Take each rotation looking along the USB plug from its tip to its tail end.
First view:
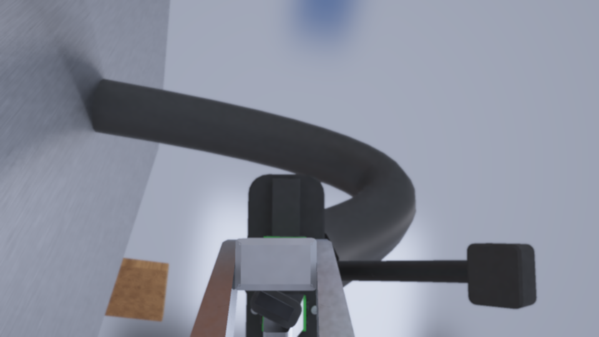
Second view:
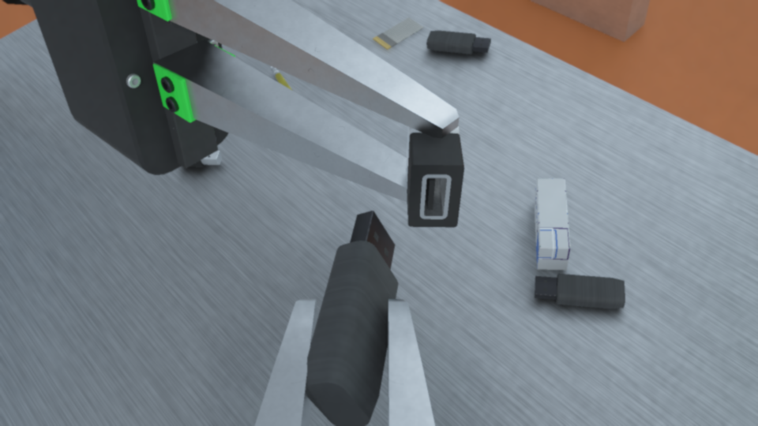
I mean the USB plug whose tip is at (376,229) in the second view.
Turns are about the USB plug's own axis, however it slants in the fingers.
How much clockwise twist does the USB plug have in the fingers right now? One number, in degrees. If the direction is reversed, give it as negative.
27
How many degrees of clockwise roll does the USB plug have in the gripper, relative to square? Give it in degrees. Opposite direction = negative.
27
